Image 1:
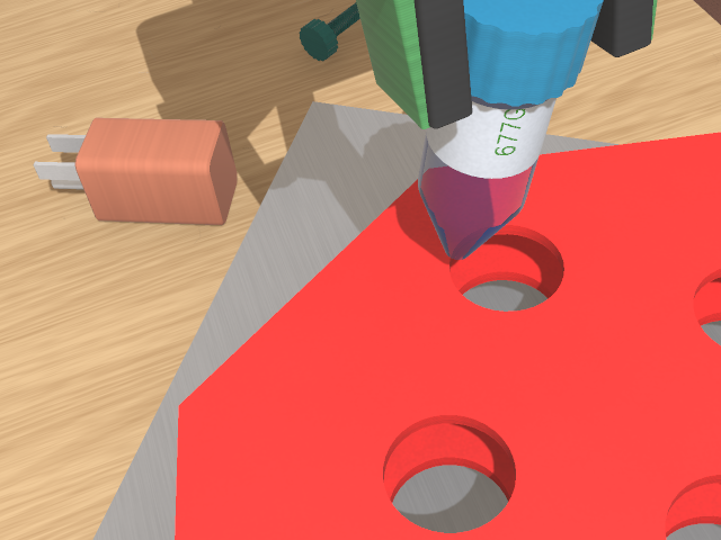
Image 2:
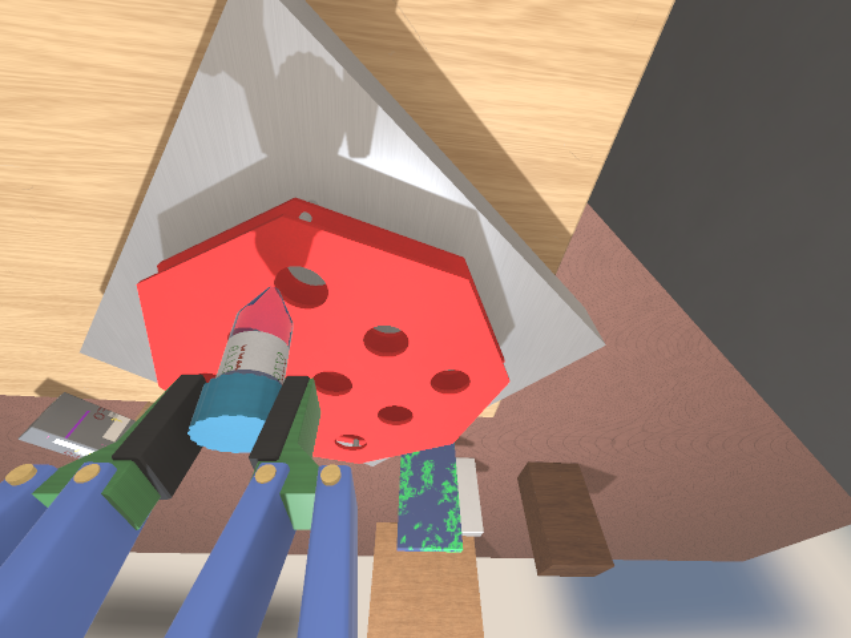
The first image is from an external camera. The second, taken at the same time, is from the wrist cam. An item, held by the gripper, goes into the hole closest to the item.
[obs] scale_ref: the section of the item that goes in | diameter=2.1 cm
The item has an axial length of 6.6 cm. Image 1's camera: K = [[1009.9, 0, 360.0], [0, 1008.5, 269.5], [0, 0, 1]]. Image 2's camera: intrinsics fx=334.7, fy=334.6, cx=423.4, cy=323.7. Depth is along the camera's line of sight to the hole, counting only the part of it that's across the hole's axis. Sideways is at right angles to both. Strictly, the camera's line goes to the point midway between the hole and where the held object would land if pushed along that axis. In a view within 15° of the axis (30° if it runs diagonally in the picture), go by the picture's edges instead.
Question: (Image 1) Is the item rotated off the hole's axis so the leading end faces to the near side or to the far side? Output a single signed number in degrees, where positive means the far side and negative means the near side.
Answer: 1
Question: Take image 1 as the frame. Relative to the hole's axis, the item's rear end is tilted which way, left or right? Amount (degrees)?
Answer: Right, 9°
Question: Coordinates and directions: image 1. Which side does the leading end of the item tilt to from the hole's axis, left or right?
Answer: Left
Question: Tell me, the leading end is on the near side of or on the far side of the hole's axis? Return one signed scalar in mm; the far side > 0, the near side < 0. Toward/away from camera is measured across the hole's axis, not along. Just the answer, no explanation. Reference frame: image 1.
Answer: -2
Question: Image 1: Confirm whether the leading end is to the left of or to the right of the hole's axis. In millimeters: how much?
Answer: Left, 10 mm
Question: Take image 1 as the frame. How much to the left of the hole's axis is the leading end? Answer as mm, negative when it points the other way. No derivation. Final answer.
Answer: 10
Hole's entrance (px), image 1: (506, 266)
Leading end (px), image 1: (457, 250)
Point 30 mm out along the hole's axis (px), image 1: (510, 163)
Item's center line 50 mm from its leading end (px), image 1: (501, 60)
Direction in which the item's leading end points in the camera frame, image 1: [-0.08, 0.63, 0.78]
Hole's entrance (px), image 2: (301, 288)
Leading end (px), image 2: (273, 291)
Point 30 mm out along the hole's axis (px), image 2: (281, 334)
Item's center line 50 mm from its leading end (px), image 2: (248, 391)
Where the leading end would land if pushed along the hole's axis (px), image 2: (278, 281)
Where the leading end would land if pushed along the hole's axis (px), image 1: (457, 272)
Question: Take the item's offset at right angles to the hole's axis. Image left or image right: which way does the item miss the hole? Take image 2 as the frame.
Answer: Image left
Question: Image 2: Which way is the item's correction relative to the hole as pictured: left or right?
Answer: Right
